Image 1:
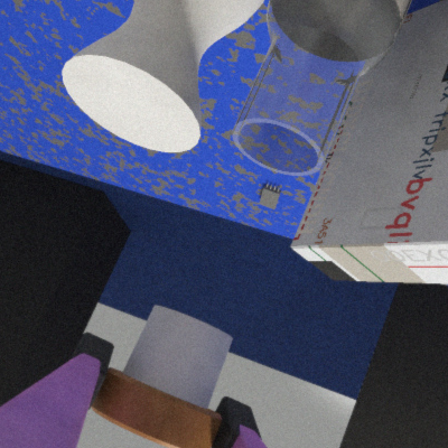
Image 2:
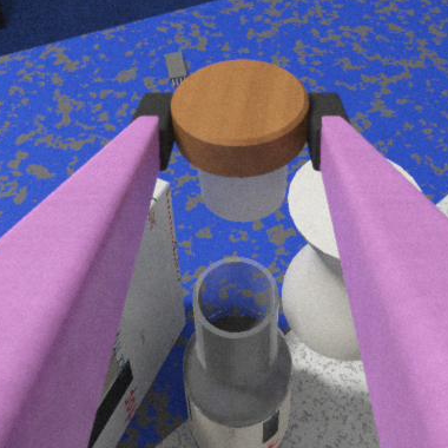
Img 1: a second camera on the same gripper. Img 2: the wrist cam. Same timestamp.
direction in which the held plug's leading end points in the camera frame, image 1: [0.39, -0.91, 0.11]
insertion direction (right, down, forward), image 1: [0.40, -0.90, 0.20]
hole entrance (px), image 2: (235, 295)

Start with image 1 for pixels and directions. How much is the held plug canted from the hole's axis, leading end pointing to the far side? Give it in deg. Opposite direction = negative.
-5

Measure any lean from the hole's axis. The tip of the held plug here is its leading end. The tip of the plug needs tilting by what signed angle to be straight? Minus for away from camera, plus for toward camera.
-5°
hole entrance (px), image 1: (277, 148)
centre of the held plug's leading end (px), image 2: (243, 188)
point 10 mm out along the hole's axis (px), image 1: (264, 178)
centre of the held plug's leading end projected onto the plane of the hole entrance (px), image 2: (245, 306)
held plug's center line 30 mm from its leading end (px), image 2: (239, 96)
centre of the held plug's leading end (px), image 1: (193, 322)
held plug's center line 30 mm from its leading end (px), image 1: (147, 431)
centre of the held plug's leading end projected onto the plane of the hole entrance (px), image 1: (272, 138)

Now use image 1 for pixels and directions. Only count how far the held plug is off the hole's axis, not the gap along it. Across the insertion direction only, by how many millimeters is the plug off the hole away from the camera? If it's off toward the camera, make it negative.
-4.1 mm

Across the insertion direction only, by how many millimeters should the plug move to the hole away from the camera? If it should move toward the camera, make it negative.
+4.1 mm
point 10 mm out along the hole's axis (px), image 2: (235, 277)
